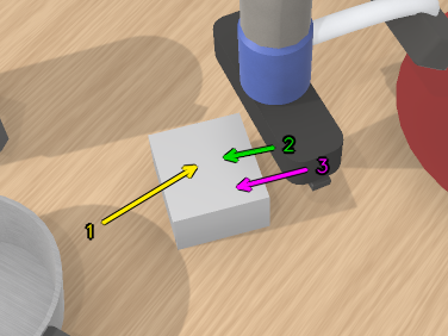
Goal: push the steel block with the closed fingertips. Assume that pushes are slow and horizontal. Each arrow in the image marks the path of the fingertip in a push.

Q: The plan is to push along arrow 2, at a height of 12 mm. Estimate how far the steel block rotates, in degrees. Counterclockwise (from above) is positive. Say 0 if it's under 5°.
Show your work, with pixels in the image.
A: The push goes from (272, 147) to (225, 157).
In the image, it goes mostly left.
The center of mass is at (209, 180). Projected to the push's height, it's at (209, 186).
The push's line passes above the center of mass.
Pushing left, above the center of mass, turns it counterclockwise.
Answer: 13
